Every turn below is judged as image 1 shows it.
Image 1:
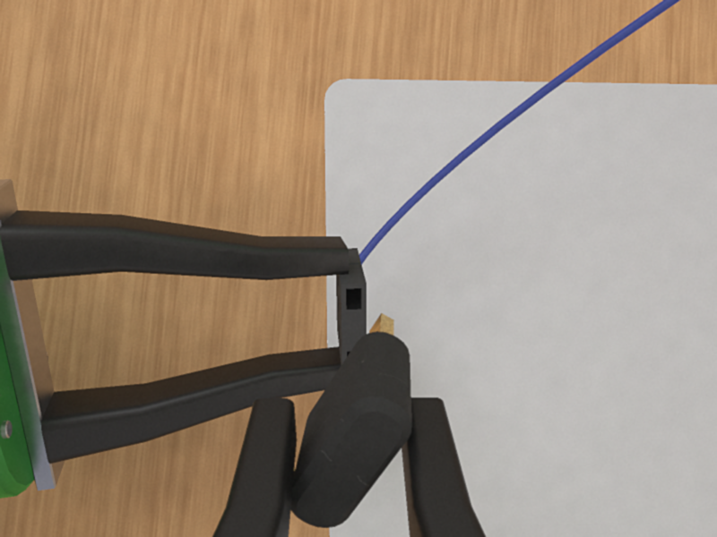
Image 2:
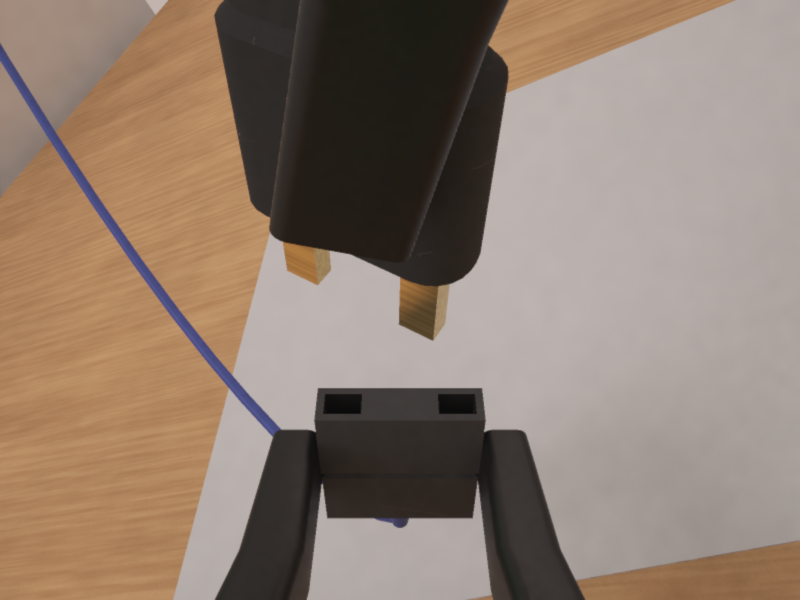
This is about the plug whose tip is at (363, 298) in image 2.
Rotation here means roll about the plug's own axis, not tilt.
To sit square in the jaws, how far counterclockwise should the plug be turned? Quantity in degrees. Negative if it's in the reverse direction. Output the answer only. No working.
30
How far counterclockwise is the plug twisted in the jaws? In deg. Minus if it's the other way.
-30
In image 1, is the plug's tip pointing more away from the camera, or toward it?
Away
